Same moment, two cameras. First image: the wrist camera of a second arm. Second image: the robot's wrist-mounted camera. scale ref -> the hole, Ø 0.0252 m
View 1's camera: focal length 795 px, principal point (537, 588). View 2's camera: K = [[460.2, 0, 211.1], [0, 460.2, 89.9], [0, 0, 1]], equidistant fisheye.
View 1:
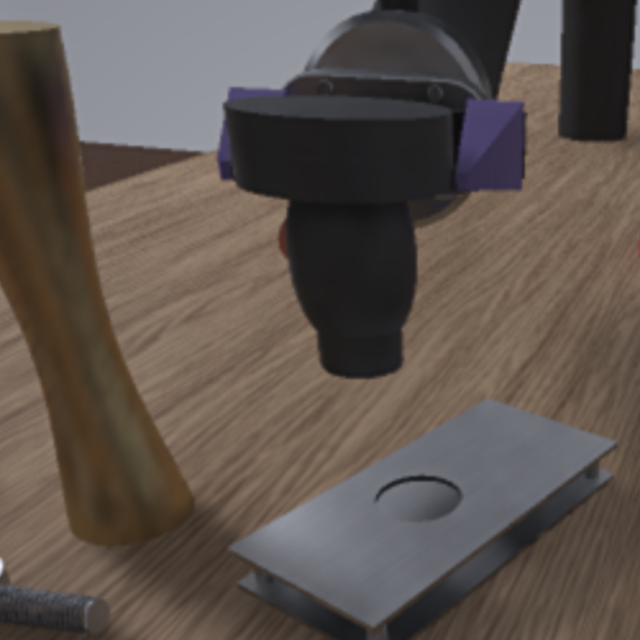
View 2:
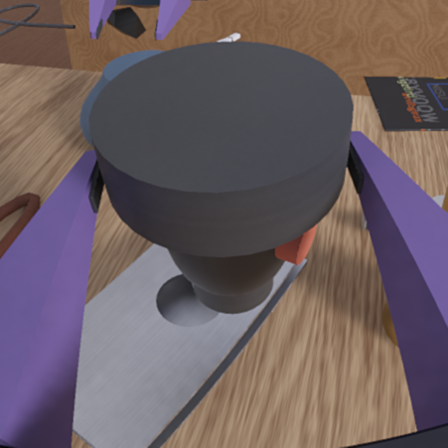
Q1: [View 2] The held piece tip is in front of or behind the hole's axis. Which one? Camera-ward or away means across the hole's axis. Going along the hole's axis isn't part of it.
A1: In front
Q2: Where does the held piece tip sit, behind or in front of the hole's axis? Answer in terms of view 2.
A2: In front
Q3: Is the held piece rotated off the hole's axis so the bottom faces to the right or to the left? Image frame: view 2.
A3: Right
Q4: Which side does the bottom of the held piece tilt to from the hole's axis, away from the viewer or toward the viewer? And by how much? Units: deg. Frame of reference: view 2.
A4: Away, 3.1 degrees
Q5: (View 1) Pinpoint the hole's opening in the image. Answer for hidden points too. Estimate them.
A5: (418, 497)
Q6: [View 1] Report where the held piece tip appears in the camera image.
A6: (362, 364)
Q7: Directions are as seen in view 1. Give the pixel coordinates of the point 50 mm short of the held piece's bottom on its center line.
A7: (345, 167)
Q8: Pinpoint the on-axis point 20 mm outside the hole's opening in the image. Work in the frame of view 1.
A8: (413, 436)
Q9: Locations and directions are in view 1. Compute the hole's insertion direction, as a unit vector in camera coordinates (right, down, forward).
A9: [-0.02, 0.78, 0.63]
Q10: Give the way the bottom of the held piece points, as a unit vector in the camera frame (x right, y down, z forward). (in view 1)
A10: [-0.05, 0.81, 0.58]
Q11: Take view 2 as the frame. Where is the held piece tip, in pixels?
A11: (233, 281)
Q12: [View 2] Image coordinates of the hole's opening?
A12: (190, 298)
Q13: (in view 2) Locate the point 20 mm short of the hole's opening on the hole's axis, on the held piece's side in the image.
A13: (185, 264)
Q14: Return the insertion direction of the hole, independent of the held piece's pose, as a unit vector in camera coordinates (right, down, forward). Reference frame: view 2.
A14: [0.05, 0.88, 0.48]
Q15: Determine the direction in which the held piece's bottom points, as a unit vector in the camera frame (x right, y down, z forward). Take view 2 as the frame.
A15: [0.07, 0.85, 0.52]
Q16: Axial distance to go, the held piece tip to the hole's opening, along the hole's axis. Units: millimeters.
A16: 32.9 mm
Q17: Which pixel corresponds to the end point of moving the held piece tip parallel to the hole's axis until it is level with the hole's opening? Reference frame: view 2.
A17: (234, 338)
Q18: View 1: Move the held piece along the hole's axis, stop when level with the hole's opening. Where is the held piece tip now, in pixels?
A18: (375, 465)
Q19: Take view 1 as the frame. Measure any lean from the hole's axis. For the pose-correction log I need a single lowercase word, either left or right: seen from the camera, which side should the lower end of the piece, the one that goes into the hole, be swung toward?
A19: right
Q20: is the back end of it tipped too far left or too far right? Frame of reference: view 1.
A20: right
